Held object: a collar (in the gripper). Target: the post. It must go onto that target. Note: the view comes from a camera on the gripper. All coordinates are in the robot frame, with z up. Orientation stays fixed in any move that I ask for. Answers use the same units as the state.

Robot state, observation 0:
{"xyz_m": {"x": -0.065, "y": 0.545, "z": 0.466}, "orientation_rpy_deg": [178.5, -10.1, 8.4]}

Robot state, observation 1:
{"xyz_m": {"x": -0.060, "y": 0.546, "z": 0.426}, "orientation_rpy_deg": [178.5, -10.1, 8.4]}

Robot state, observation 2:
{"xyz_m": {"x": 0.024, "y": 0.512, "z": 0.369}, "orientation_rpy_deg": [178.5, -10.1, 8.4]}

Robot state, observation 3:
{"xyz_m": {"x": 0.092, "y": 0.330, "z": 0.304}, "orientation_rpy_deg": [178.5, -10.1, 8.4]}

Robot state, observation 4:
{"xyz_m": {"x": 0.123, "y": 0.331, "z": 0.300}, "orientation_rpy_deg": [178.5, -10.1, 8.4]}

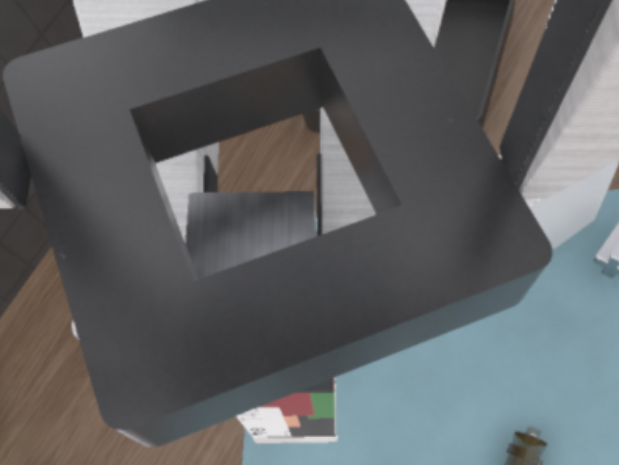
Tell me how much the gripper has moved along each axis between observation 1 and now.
{"x": 0.183, "y": -0.215, "z": -0.126}
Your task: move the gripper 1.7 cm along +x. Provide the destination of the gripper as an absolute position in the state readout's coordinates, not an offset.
{"x": 0.140, "y": 0.331, "z": 0.300}
